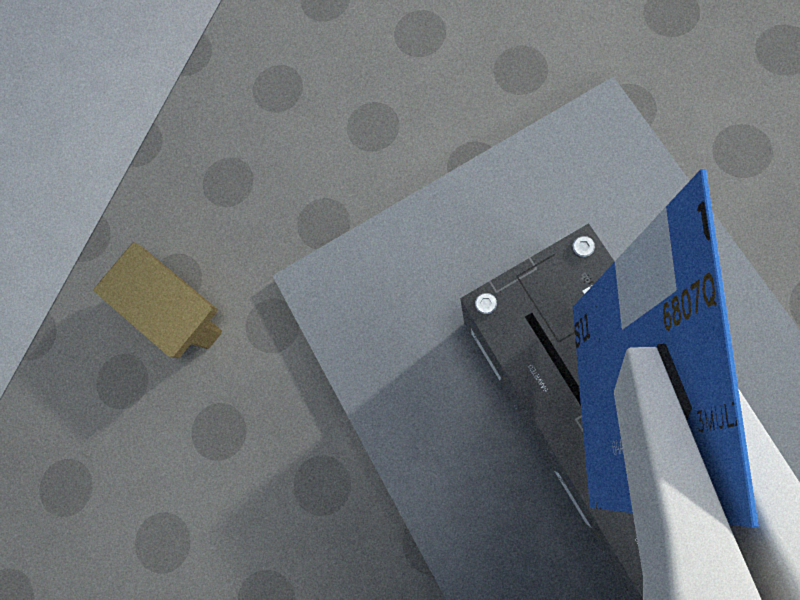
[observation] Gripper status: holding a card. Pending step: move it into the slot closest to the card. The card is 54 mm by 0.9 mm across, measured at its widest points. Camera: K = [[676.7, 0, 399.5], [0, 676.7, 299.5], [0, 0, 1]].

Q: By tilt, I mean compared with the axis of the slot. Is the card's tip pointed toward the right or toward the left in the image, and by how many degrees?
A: Toward the left, 6°
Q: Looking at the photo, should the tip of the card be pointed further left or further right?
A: It should be pointed further right.
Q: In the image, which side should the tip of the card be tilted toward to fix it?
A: Right
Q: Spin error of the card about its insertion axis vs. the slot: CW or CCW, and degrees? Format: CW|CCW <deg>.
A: CW 29
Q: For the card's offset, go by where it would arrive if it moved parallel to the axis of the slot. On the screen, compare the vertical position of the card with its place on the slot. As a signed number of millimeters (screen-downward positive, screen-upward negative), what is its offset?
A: +2 mm
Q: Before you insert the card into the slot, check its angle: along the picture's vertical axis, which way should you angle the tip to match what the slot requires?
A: Up
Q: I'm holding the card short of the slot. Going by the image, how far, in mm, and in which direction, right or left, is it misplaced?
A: 1 mm, left
